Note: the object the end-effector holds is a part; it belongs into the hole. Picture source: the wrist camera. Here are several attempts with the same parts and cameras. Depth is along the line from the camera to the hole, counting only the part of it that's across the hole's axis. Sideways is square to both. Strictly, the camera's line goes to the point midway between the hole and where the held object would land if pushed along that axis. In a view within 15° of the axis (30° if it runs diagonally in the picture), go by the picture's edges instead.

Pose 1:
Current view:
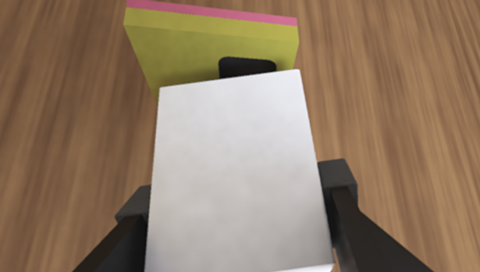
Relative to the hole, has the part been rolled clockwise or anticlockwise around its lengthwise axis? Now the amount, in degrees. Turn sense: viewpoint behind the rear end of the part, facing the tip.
14.0° anticlockwise
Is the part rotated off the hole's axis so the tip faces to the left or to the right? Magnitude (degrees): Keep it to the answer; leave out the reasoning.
2.1° left
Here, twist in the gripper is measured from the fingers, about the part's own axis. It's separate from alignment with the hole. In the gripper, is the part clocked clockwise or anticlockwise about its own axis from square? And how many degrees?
0.0°

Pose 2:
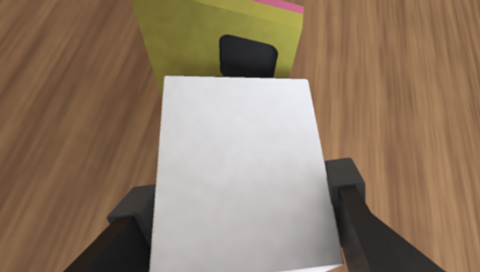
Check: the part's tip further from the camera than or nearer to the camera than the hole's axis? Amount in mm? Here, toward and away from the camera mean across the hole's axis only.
5.1 mm further
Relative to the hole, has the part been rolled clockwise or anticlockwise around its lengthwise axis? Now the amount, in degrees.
3.1° anticlockwise
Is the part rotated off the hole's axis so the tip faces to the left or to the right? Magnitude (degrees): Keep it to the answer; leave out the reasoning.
11.1° left
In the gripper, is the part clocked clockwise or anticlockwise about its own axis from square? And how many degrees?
12.9° clockwise

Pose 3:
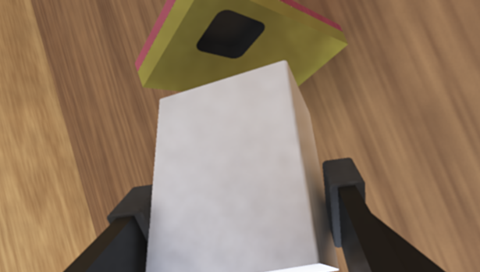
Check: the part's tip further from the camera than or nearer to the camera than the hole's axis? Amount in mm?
4.6 mm further
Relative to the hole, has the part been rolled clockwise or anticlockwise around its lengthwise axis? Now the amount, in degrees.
30.9° clockwise
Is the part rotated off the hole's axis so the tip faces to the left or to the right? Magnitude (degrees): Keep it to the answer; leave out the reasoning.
13.3° right
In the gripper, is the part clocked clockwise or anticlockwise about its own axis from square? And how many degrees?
12.8° anticlockwise

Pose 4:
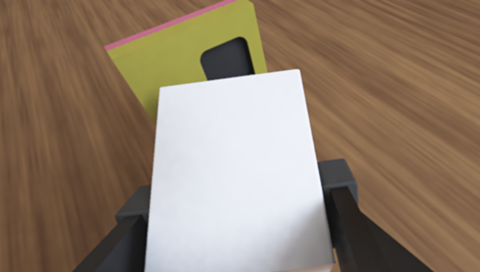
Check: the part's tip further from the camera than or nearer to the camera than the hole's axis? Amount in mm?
2.2 mm nearer
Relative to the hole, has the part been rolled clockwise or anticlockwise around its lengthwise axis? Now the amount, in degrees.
3.2° anticlockwise
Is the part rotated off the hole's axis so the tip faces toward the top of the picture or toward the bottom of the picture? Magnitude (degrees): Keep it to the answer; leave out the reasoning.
33.1° up
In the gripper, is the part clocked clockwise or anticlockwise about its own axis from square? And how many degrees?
0.0°

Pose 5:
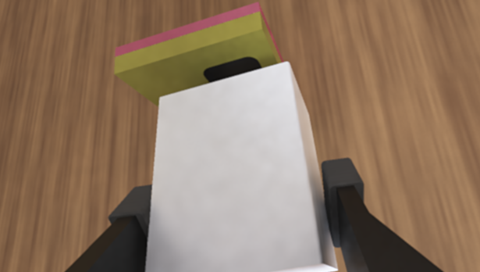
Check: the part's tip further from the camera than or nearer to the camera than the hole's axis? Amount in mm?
0.1 mm further
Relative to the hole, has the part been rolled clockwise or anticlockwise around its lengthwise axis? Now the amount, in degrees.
0.0°
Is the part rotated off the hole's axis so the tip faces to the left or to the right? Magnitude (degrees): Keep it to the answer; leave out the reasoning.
1.3° right
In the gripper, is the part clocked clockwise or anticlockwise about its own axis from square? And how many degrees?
10.7° anticlockwise

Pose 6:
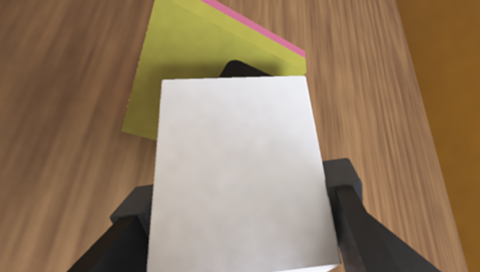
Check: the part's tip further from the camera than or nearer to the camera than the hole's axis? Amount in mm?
4.7 mm nearer
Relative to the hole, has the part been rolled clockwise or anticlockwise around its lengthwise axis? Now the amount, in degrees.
29.8° anticlockwise
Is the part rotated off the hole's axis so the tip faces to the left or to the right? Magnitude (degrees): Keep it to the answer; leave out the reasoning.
5.2° left
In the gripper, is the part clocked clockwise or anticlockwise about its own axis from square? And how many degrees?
8.5° clockwise

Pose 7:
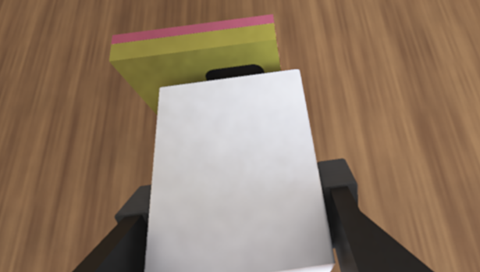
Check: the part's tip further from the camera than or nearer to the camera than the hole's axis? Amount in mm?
0.0 mm
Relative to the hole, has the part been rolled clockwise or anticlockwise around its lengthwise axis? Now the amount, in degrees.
0.0°
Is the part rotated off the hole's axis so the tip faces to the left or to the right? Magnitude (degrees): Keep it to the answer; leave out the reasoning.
0.0°
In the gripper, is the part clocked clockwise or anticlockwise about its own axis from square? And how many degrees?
0.0°

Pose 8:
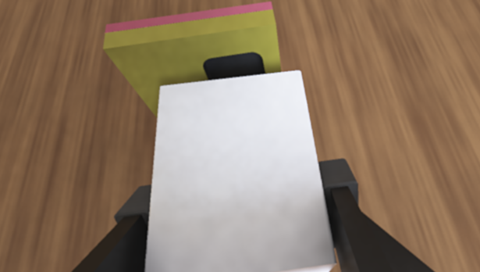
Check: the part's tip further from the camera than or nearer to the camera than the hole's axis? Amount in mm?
3.3 mm further
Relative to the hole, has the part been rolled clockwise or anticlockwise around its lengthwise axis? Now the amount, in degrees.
0.0°
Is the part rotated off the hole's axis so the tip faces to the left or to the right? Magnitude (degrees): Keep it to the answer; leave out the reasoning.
2.5° right
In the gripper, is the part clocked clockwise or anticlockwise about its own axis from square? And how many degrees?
1.6° clockwise
